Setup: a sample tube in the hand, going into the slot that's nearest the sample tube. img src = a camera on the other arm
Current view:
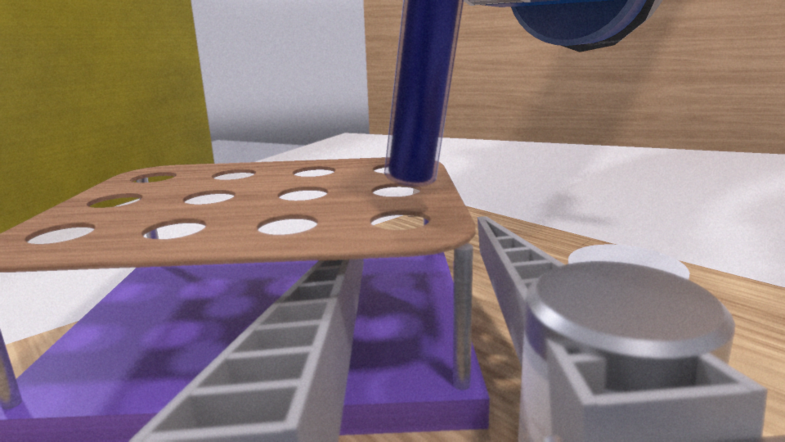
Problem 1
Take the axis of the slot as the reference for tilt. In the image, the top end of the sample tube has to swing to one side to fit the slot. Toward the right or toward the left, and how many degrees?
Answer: Toward the left, 8°

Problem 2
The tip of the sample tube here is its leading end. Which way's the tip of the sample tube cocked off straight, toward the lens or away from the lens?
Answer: Away

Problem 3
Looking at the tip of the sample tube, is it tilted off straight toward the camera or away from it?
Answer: Away

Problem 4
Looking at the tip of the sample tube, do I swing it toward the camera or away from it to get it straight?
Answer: Toward

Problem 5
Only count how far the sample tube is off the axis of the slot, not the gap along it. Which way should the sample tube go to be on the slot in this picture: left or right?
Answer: left

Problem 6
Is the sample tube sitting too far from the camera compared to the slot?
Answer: Yes

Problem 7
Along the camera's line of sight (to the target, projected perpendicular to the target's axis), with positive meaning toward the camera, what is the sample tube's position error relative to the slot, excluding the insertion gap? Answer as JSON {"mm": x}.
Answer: {"mm": -7.3}

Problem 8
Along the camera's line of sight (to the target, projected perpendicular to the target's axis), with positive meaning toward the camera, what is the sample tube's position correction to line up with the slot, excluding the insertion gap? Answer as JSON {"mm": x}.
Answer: {"mm": 7.3}
